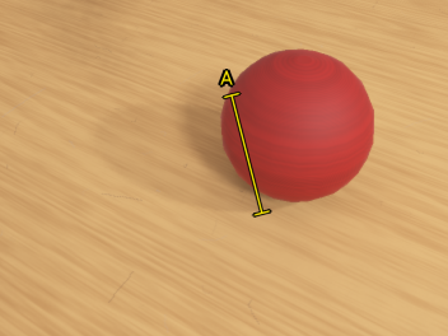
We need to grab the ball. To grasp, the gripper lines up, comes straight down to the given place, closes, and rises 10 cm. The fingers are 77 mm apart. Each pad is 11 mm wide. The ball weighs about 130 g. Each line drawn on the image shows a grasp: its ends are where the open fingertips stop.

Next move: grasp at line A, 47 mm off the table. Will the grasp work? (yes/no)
no
